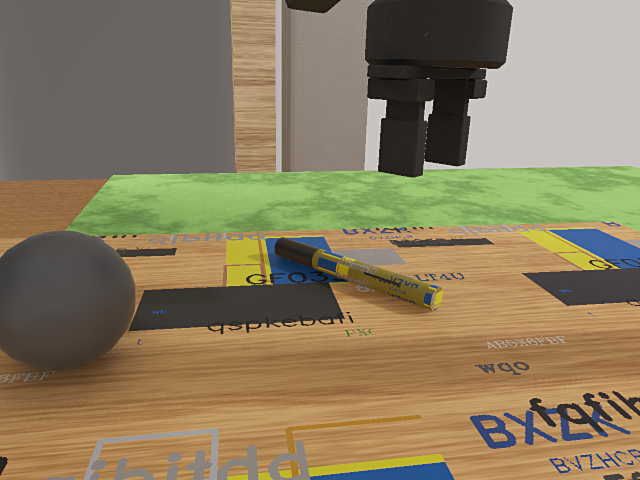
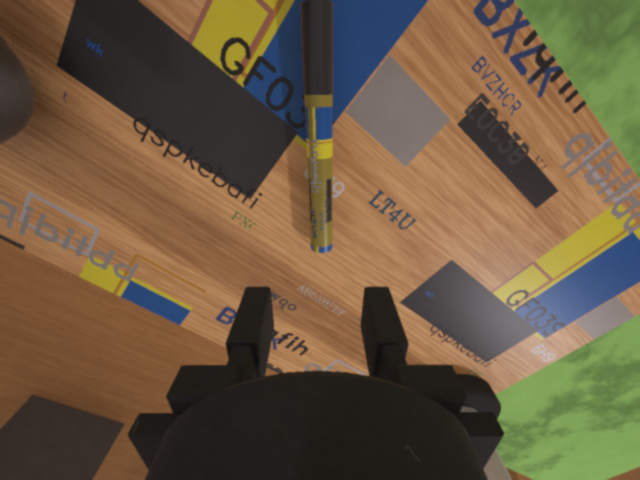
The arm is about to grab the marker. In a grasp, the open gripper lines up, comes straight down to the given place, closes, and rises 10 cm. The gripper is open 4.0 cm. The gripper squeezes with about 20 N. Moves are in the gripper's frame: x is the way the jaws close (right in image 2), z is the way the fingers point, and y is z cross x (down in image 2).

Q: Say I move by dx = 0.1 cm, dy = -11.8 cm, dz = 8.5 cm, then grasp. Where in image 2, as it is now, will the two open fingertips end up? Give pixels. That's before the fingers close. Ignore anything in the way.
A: (281, 16) and (359, 17)

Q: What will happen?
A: It's held firmly, and lifts cleanly.
